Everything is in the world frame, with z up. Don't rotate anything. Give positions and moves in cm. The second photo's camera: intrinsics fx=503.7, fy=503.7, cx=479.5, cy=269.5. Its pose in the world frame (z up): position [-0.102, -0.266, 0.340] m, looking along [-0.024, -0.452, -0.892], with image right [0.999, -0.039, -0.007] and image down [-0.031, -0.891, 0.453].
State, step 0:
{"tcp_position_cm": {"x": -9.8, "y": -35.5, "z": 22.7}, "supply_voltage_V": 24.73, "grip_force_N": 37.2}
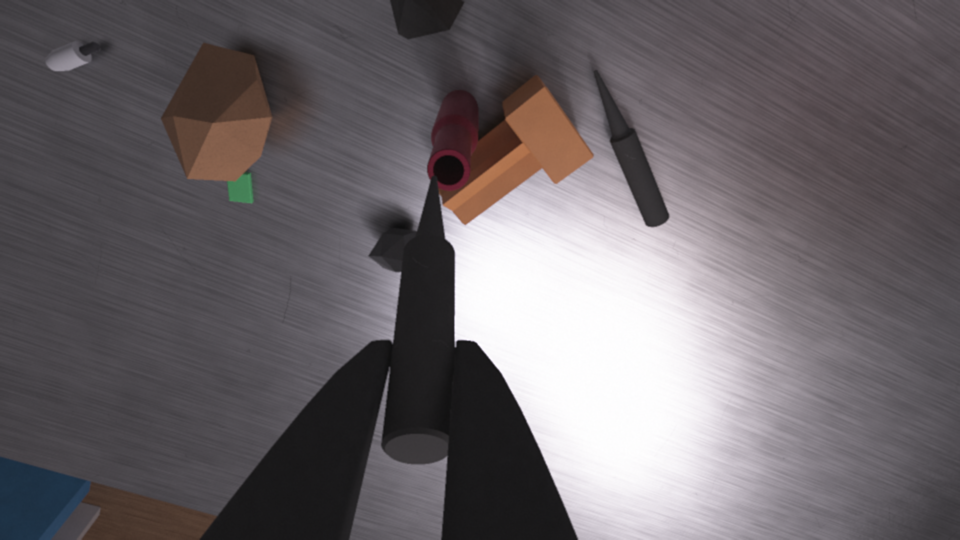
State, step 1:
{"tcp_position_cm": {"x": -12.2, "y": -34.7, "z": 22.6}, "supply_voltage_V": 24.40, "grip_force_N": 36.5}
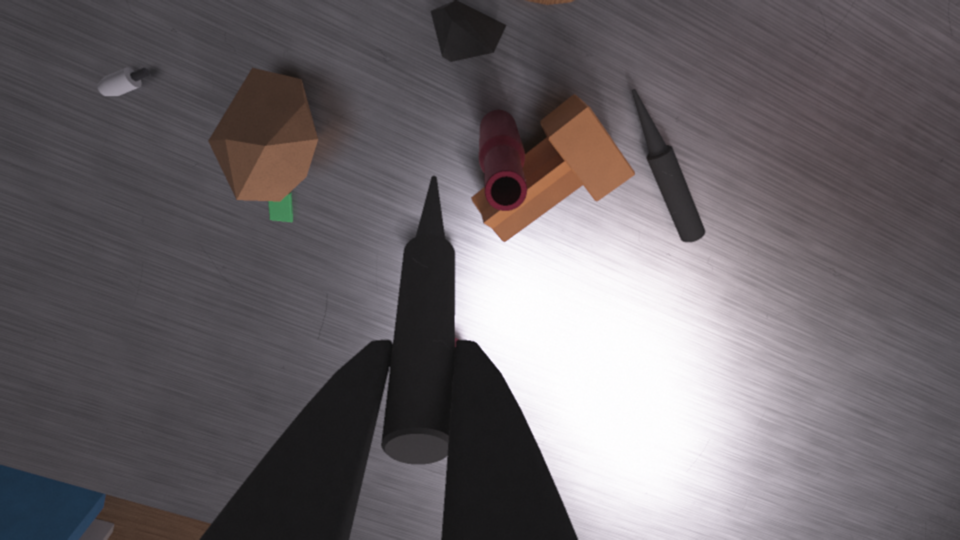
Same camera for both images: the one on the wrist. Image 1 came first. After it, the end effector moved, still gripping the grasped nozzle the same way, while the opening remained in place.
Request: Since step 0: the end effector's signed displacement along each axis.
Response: {"x": -2.4, "y": 0.8, "z": -0.1}

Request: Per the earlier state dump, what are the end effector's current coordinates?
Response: {"x": -12.2, "y": -34.7, "z": 22.6}

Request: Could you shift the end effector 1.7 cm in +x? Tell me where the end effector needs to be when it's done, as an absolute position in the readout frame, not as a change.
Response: {"x": -10.5, "y": -34.7, "z": 22.6}
